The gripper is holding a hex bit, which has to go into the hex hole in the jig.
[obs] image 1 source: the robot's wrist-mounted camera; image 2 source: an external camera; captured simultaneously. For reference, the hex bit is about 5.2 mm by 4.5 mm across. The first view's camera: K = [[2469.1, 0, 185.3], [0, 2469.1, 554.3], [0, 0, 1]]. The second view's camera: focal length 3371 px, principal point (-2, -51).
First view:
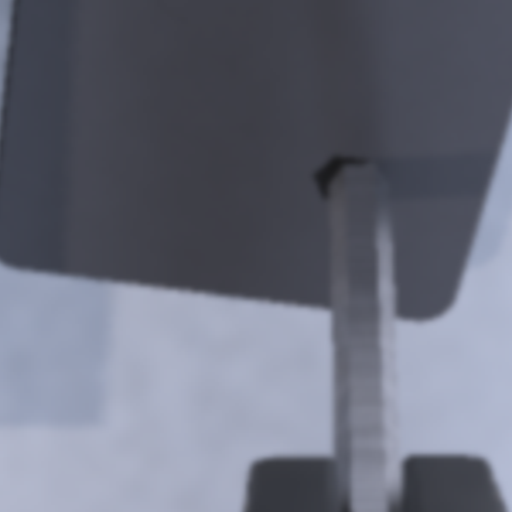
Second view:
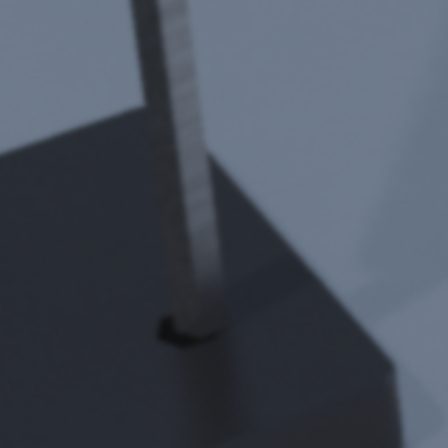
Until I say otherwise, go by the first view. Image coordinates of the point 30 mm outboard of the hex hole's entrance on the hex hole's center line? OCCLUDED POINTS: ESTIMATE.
(348, 423)

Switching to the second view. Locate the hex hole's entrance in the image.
(187, 328)

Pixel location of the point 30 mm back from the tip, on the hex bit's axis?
(160, 18)

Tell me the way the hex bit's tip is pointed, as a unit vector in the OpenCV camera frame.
[0.14, 0.85, 0.50]

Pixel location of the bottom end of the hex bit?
(201, 321)

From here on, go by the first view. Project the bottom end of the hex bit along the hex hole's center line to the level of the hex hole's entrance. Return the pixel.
(359, 181)

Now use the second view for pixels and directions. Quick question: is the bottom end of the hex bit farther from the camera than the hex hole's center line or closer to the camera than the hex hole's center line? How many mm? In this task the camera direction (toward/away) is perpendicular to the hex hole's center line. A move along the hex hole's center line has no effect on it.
farther, 0.4 mm

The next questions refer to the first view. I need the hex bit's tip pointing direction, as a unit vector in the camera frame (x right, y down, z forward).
[0.03, -0.74, 0.67]

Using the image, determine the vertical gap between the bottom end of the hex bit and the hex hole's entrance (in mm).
0.2 mm

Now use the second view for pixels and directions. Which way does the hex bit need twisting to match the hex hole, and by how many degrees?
Clockwise, 10°

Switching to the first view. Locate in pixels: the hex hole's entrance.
(344, 179)

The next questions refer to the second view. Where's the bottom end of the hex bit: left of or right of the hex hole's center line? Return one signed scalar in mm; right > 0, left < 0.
1.2

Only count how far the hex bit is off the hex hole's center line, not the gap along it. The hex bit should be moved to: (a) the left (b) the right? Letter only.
a

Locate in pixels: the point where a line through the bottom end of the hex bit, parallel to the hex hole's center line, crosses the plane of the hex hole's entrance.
(201, 323)

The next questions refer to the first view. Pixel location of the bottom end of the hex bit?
(359, 182)
